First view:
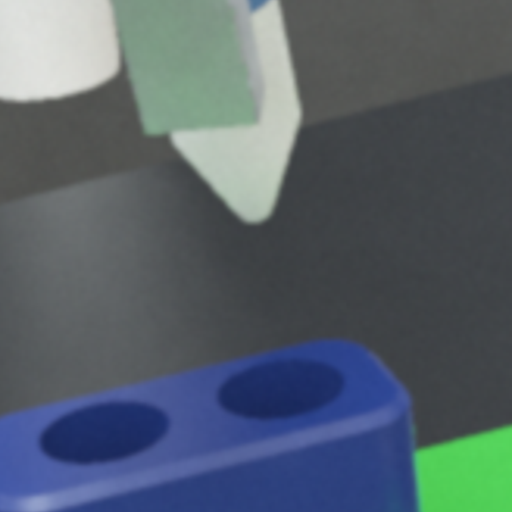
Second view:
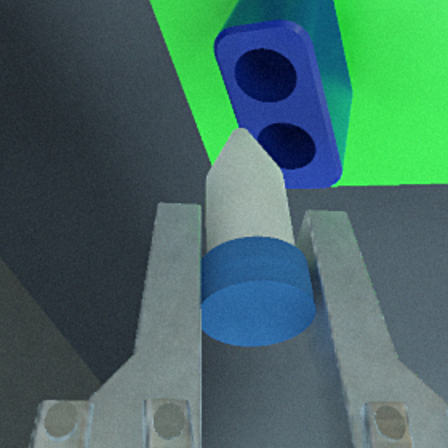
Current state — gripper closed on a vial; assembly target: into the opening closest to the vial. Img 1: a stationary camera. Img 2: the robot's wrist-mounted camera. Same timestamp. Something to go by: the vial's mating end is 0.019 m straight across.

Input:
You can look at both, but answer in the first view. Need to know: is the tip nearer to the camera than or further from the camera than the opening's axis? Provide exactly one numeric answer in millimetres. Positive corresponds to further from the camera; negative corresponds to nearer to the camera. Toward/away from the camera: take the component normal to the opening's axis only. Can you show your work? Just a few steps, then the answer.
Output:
The first view: tip at x=255, y=211, opening at x=280, y=388
The second view: tip at x=240, y=134, opening at x=265, y=76
Let g be the gap along the axis, d the offset away from the first view's camera, and s the offset to the right in the first view
s ≈ -0.3 mm
In the first view it looks 26.6 mm out along the axis: 0.9 g + 0.44 d = 26.6
In the second view it looks -0.6 mm across the axis (right is positive): -0.95 d - 0.32 s = -0.6
Solving: g = 29.2 mm, d = 0.7 mm
Answer: 0.7
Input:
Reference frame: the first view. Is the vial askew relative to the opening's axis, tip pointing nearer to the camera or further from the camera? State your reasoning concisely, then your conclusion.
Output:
If it were straight, the vial would be seen about 69° from end-on
It's seen about 52° from end-on
Its back end leans 69 - 52 = 17° nearer to the camera, so its tip points further from the camera
Answer: further
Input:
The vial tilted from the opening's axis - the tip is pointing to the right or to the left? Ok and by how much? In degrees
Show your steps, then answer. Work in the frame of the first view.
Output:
Tip at x=255, y=211
10 mm back along its center line: x=244, y=159
If it were straight, that would be at x=247, y=149
The difference has a component of 4.7 px to the left
At about 6.72 px/mm, that's 4.7 / 6.72 = 0.7 mm
Its back end leans asin(0.7 / 10) = 4° that way, so its tip points to the right
Answer: right, 4°
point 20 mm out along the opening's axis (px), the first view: x=265, y=269
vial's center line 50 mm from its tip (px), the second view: x=256, y=311
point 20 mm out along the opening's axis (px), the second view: x=250, y=113
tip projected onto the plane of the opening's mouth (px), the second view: x=263, y=76
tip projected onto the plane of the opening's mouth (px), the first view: x=278, y=386
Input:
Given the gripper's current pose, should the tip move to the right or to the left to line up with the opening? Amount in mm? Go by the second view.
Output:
right, 0.6 mm
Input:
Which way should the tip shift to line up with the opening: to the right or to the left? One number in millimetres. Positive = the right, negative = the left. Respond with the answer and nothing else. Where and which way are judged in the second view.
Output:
0.6
